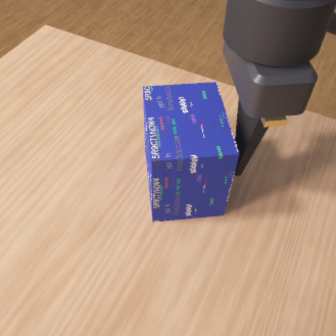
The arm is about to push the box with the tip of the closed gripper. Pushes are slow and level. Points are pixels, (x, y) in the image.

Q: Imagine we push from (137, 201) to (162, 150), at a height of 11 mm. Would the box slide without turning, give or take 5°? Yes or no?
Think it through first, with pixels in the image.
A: In the image, it goes mostly up.
The center of mass is at (184, 152). Projected to the push's height, it's at (182, 175).
The push's line passes left of the center of mass.
Pushing up, left of the center of mass, turns it clockwise.
Answer: No
